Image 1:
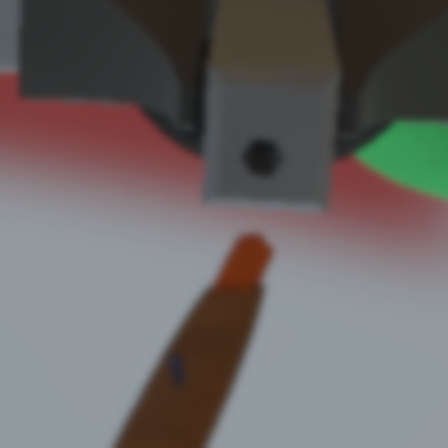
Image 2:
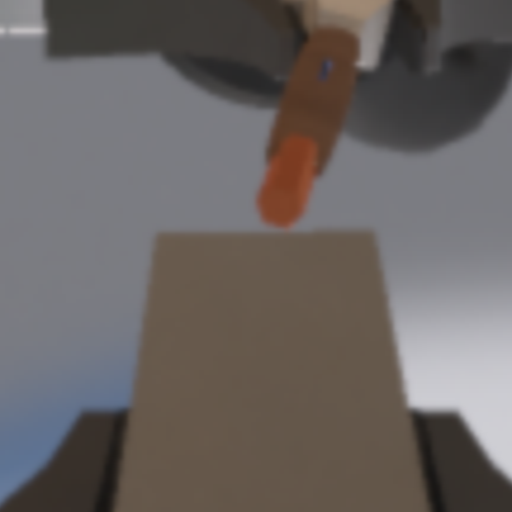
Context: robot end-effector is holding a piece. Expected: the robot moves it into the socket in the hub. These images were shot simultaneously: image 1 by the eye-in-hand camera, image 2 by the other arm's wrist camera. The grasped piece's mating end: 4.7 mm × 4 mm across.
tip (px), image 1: (252, 251)
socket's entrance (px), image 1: (262, 158)
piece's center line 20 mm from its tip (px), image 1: (211, 338)
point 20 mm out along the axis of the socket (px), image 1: (262, 221)
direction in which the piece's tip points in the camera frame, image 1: [0.29, -0.28, 0.91]
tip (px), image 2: (279, 208)
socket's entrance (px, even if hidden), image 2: (274, 352)
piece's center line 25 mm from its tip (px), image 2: (313, 108)
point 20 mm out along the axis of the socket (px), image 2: (270, 230)
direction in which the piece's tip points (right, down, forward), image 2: [-0.15, 0.34, -0.93]
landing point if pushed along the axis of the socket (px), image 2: (286, 362)
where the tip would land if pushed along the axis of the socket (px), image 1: (254, 164)
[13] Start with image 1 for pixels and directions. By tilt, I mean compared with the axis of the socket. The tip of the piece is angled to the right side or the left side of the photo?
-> It is angled to the right side.
